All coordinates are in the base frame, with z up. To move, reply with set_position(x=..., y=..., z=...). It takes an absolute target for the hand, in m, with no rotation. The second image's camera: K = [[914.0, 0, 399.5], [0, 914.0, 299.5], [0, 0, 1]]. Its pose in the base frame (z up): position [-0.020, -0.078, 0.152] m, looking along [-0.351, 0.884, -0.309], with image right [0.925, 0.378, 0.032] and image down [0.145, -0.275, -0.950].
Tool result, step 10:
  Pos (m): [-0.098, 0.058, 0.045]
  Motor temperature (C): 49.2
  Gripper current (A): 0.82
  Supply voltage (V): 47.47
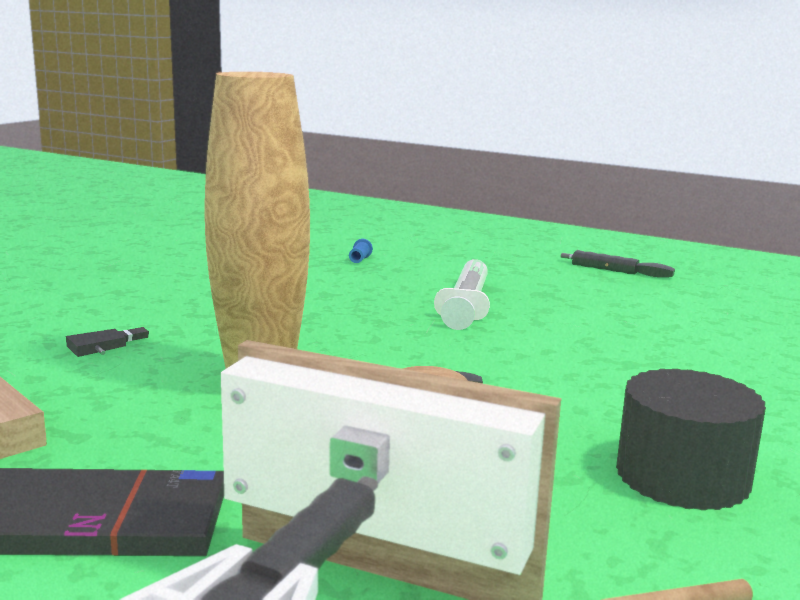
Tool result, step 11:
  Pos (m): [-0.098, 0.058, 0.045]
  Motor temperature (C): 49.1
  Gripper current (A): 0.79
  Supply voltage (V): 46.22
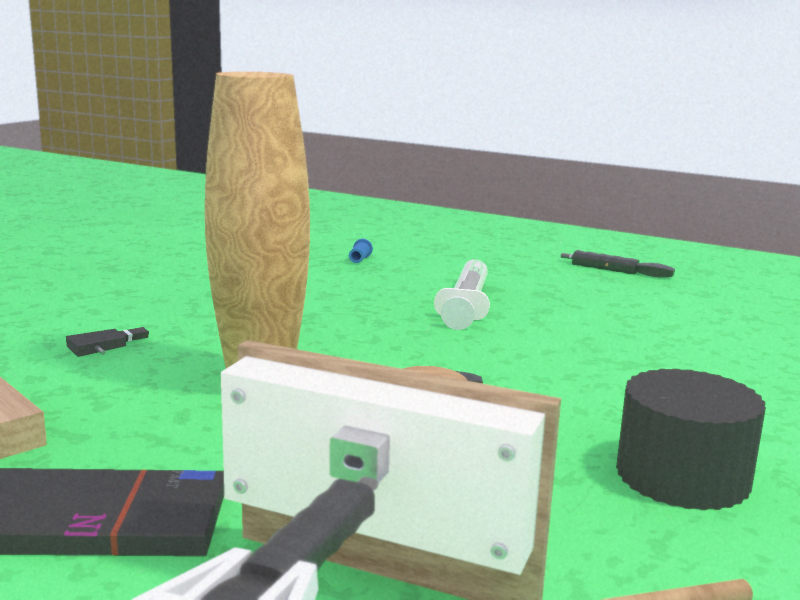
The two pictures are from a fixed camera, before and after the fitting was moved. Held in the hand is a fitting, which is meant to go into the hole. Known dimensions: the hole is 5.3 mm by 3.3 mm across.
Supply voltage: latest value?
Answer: 46.22 V
